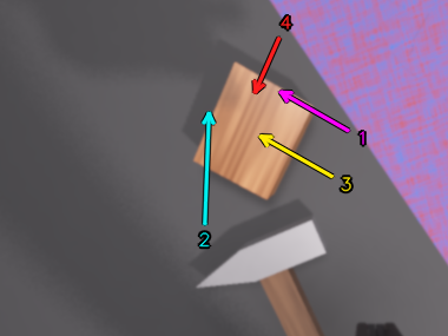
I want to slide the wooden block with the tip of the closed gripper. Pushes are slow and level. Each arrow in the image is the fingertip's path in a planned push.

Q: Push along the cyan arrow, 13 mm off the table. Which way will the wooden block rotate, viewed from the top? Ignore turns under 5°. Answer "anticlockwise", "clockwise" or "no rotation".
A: clockwise
